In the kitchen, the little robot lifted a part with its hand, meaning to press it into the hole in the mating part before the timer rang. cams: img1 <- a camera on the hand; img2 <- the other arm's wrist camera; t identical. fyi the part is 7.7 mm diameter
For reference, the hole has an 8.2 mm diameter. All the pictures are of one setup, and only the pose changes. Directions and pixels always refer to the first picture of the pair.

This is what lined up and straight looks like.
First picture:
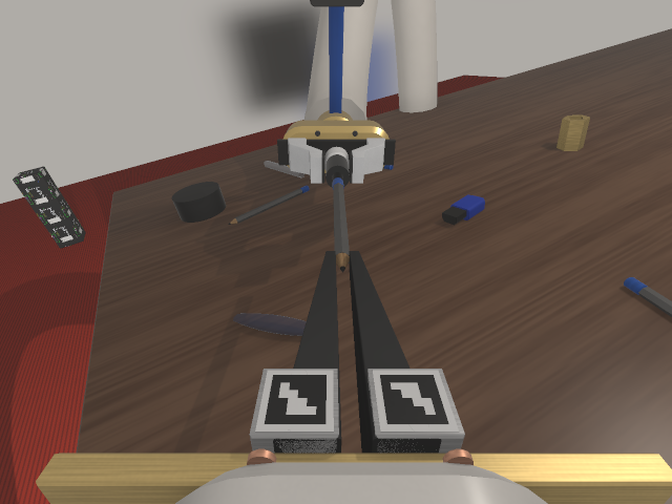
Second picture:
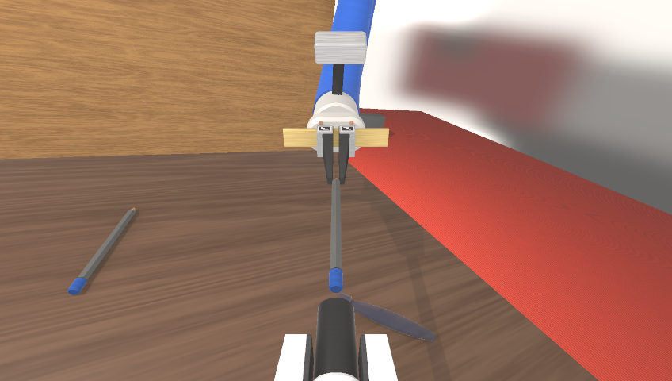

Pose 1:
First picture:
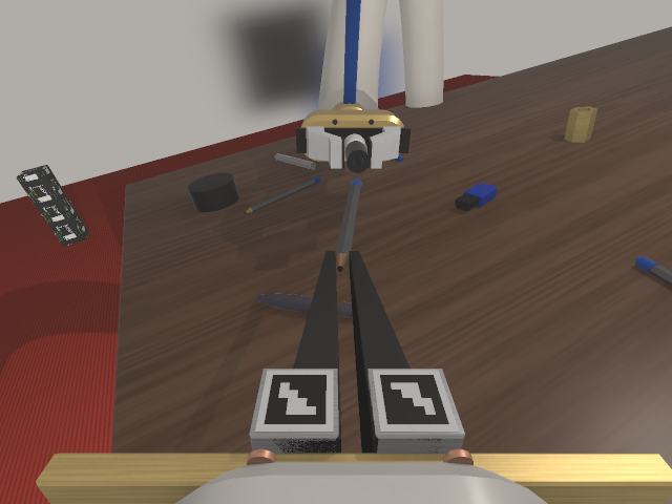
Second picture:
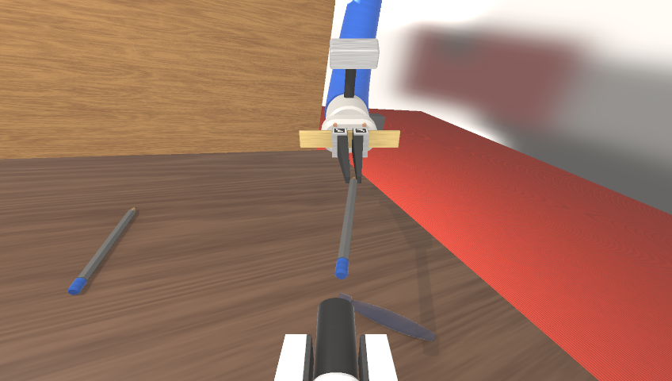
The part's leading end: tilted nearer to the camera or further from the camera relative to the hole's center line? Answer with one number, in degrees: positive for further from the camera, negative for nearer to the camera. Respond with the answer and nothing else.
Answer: 2

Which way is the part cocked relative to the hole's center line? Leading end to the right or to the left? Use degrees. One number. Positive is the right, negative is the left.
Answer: 7
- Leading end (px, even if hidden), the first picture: (356, 183)
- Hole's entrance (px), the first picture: (358, 161)
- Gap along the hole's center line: 27 mm

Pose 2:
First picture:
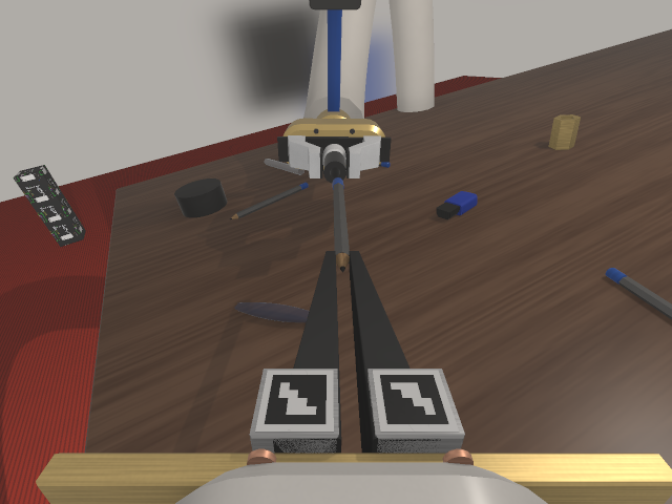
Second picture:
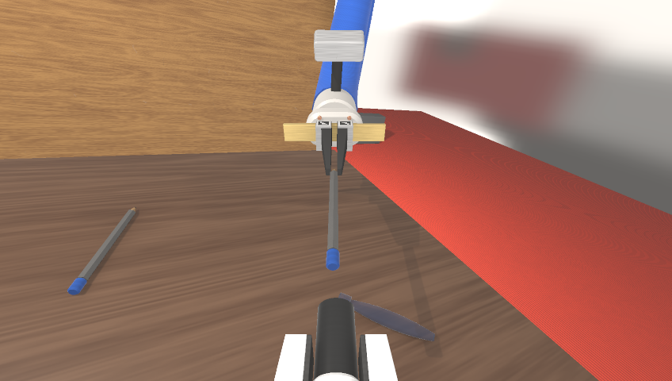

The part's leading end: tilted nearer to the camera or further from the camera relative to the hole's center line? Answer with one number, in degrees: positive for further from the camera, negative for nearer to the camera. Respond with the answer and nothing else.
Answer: 0

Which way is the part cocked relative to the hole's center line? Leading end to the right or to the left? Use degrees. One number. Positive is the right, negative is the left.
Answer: 0
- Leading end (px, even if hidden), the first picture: (337, 182)
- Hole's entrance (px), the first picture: (334, 172)
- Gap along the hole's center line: 26 mm

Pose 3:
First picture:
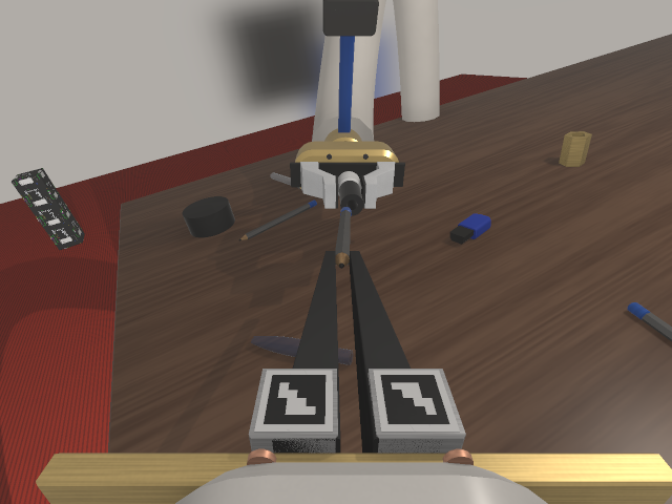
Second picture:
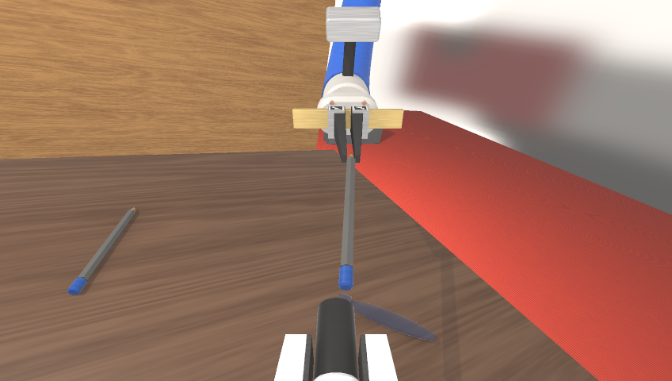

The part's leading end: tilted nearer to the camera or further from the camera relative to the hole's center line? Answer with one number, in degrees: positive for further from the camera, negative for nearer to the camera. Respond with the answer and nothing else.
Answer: 12

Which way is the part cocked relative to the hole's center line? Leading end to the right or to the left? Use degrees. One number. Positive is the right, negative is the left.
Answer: 2
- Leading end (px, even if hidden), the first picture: (345, 211)
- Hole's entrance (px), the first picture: (352, 205)
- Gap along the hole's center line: 12 mm

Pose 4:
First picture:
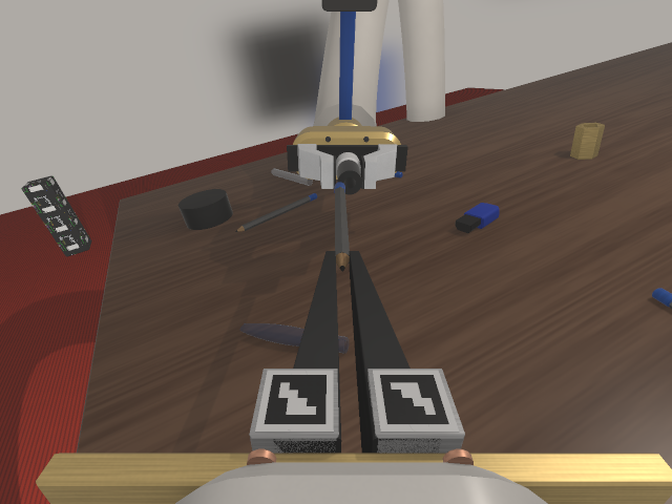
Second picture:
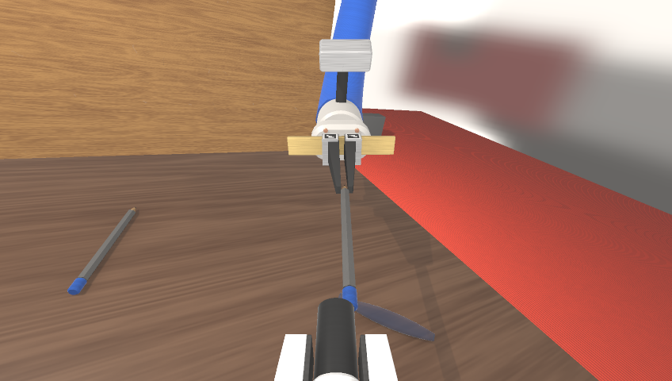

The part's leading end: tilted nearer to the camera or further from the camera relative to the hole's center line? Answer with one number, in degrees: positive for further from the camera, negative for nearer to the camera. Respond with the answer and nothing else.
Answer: 0

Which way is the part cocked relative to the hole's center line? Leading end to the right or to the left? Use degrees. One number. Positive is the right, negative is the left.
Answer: 0
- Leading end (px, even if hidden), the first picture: (339, 186)
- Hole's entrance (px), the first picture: (349, 182)
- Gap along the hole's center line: 2 mm

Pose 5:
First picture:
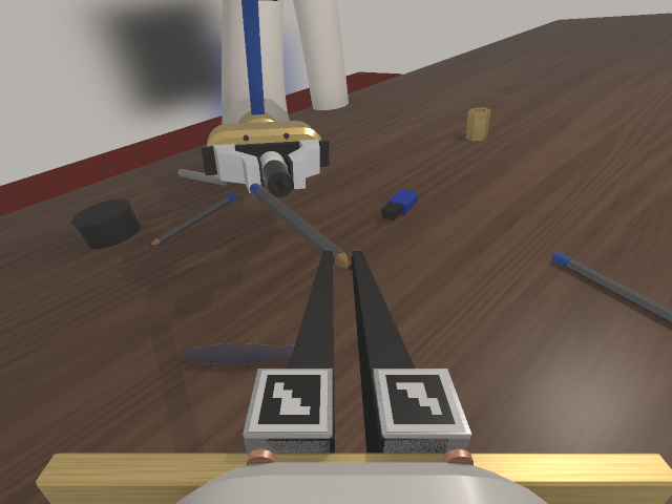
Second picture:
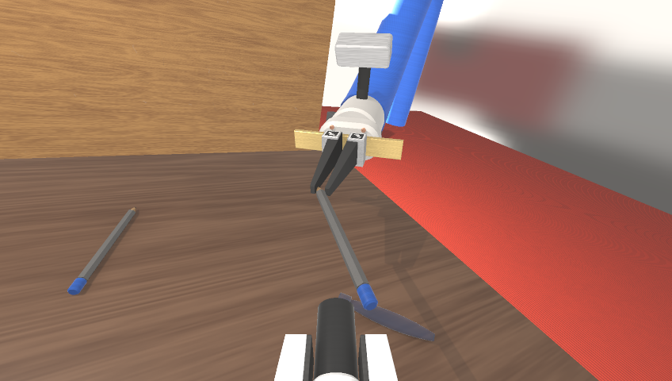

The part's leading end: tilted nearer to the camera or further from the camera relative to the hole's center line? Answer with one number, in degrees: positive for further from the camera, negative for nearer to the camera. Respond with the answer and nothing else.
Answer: -4

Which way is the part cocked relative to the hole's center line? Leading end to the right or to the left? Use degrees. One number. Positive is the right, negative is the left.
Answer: -16
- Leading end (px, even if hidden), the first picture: (254, 188)
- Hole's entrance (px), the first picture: (280, 185)
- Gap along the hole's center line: 2 mm
